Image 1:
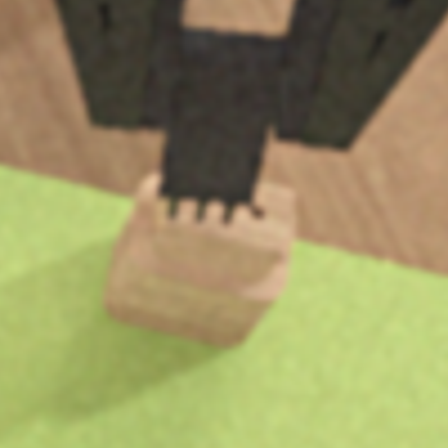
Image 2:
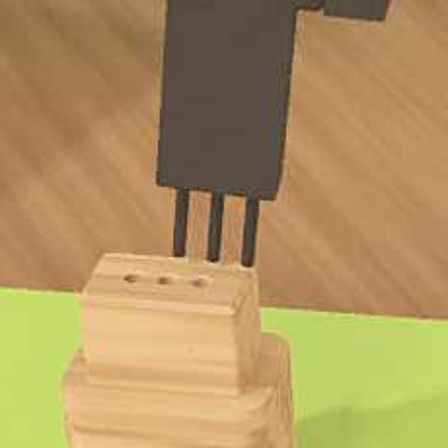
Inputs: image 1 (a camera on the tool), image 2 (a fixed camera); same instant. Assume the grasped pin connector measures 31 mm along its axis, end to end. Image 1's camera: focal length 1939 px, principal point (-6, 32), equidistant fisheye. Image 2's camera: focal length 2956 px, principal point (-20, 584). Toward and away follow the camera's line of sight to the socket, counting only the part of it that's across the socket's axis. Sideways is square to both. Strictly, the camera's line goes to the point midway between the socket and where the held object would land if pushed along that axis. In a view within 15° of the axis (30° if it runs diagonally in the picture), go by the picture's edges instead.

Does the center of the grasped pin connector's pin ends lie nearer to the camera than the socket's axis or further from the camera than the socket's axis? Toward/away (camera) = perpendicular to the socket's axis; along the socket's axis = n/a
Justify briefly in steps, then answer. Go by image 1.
Image 1: bottom at (199, 218), socket at (231, 206)
Image 2: bottom at (213, 258), socket at (167, 279)
Let g be the gap along the axis, d the offset away from image 1's camera, and s the offset to the right in image 1
s ≈ -2.0 mm
In image 1 it looks -2.5 mm out along the axis: 0.45 g + 0.89 d + 0.01 s = -2.5
In image 2 it looks 1.1 mm out along the axis: 0.86 g - 0.41 d + 0.31 s = 1.1
Solving: g = 0.5 mm, d = -3.1 mm
=> Nearer
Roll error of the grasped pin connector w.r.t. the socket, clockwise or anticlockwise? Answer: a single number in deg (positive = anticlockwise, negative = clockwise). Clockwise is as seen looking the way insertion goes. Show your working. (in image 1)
Across its bottom, its midline runs from (167, 215) to (231, 221)
Matched to the socket, that would run from (167, 212) to (231, 224)
So it's rolled about 6° anticlockwise
=> 6
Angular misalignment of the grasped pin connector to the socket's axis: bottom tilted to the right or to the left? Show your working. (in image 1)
Bottom at (199, 218)
30 mm back along its center line: (231, 56)
If it were straight, that would be at (282, 73)
The difference has a component of 52.6 px to the left
At about 12.57 px/mm, that's 52.6 / 12.57 = 4.2 mm
Its top leans asin(4.2 / 30) = 8° that way, so its bottom points to the right
=> Right
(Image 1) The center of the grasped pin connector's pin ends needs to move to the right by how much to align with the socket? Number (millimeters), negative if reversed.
2.0
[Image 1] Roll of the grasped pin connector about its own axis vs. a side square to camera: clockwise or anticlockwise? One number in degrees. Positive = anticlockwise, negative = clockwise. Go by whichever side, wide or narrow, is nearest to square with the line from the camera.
6
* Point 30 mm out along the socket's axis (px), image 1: (318, 60)
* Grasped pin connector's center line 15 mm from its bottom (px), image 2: (226, 79)
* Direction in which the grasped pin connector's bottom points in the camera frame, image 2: [-0.01, 0.76, 0.65]
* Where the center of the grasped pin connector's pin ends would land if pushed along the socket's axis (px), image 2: (213, 265)
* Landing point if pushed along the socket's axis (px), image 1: (198, 220)
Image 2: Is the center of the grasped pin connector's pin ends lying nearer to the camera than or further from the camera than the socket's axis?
Further
